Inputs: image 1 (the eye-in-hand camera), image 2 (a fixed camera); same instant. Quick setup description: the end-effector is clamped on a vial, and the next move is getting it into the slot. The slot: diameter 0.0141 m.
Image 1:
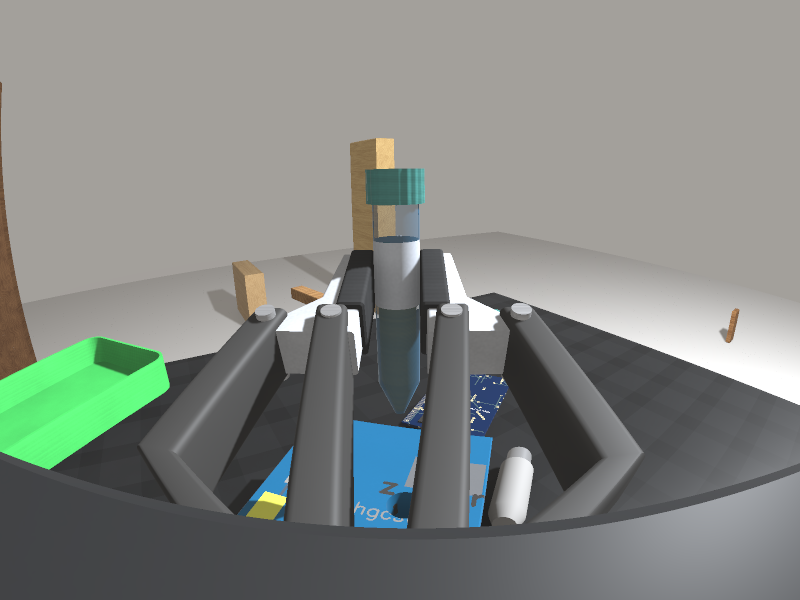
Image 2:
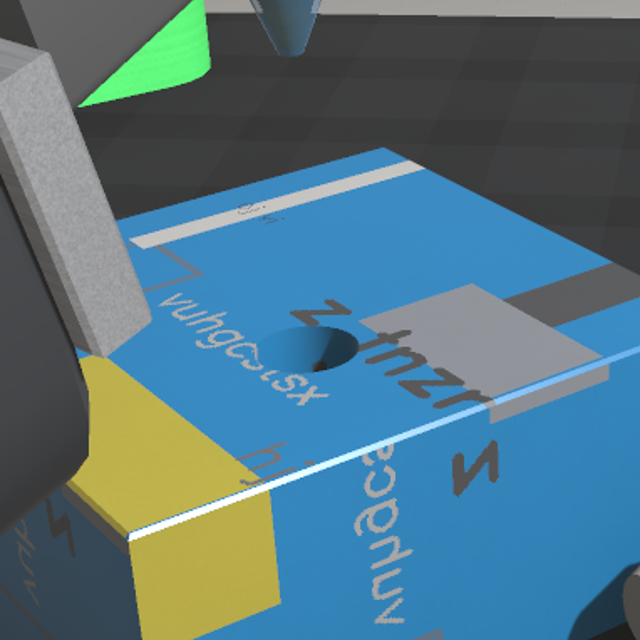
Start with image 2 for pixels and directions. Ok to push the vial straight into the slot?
No. Move the vial 1.2 mm left and 2.9 mm towards the camera. Then push it straight in.
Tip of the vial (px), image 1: [399, 411]
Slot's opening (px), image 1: [405, 504]
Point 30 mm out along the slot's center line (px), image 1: [404, 441]
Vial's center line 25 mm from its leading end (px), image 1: [398, 339]
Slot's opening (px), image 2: [306, 349]
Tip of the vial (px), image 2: [290, 52]
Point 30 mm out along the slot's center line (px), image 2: [288, 135]
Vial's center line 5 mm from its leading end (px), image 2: [287, 13]
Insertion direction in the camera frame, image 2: [0.02, 0.88, 0.47]
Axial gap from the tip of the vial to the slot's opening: 39.9 mm
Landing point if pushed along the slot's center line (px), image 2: [314, 338]
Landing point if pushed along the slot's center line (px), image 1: [401, 499]
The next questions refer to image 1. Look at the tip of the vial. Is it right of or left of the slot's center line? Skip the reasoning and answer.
Left
